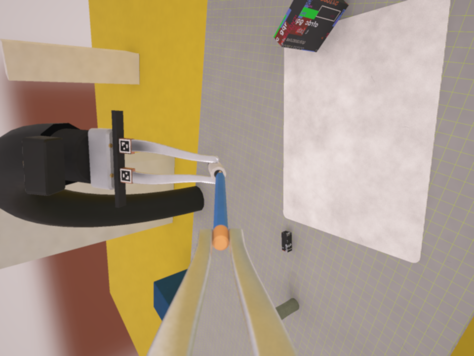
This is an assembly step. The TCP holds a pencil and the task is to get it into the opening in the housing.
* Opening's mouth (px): (218, 174)
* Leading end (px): (220, 171)
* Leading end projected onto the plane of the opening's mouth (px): (219, 169)
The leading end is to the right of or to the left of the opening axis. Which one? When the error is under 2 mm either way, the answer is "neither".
neither
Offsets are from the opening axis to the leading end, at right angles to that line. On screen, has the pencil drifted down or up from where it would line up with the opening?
Up
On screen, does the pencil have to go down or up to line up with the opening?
Down
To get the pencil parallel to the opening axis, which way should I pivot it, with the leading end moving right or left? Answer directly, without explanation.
Left
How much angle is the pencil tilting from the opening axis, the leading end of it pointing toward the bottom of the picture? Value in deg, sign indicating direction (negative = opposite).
-4
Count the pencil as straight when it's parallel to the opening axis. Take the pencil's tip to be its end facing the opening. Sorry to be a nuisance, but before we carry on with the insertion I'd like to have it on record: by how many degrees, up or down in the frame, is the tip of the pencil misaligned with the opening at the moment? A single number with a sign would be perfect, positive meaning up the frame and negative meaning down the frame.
+4°
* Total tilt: 7°
